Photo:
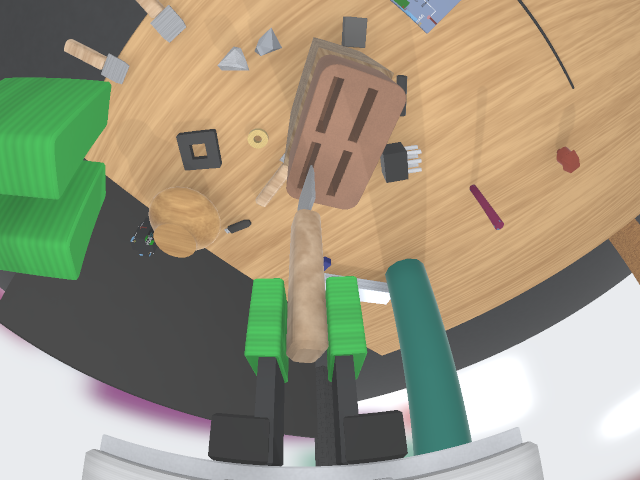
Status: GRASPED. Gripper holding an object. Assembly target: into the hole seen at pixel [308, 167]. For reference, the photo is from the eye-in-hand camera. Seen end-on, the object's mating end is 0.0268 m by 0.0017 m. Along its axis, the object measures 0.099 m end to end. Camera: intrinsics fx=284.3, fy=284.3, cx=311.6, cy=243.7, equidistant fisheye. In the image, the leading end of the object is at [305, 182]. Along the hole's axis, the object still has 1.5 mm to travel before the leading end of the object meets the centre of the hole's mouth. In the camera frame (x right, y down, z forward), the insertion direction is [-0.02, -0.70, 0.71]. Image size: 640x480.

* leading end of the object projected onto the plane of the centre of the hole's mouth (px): [305, 181]
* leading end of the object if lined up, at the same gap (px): [308, 168]
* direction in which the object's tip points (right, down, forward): [-0.02, -0.70, 0.71]
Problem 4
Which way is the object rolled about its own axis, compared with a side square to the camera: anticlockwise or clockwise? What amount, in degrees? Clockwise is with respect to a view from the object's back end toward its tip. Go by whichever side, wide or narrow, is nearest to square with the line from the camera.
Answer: clockwise, 15.9°
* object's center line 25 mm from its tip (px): [305, 210]
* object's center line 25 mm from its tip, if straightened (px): [305, 210]
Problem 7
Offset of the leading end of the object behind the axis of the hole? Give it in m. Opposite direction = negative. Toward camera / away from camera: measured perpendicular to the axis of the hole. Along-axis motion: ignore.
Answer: +0.009
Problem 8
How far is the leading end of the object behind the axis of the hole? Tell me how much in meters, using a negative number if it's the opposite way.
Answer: +0.009
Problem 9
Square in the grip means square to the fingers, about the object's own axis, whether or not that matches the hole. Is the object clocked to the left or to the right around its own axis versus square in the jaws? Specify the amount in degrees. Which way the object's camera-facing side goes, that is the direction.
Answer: right, 17.6°
